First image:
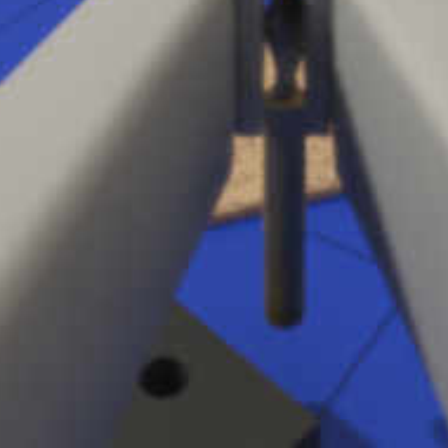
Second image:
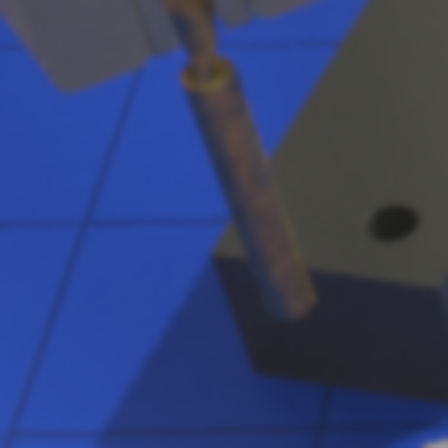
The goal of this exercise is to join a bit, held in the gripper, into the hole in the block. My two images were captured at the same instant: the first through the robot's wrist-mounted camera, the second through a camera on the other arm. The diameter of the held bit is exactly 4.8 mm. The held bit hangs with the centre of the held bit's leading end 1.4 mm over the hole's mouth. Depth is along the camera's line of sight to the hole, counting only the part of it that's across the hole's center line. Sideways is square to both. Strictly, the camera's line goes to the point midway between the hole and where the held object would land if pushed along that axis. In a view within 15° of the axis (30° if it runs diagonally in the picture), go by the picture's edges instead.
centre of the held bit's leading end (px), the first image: (284, 316)
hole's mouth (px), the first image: (164, 376)
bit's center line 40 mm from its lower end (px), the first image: (284, 20)
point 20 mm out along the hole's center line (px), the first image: (153, 238)
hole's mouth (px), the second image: (391, 222)
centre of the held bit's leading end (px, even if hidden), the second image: (291, 305)
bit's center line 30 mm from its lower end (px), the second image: (209, 78)
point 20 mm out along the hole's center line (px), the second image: (350, 72)
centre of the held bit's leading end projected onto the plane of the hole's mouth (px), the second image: (294, 314)
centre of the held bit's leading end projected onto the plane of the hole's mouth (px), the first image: (284, 325)
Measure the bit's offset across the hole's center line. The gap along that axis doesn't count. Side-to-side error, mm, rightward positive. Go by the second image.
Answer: -11.8 mm
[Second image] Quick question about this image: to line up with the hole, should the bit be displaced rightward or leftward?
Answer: It should be displaced rightward.
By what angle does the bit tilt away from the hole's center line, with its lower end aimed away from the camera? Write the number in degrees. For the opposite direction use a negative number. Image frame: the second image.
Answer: 2
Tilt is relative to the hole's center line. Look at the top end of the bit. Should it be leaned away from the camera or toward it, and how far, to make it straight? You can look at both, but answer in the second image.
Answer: Away from the camera, 2 degrees
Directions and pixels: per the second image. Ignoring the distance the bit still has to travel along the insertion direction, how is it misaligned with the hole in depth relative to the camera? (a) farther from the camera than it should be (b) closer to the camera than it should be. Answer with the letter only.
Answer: b
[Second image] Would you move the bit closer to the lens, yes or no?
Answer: No
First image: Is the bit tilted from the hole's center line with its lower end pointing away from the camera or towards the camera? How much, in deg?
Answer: towards, 2°
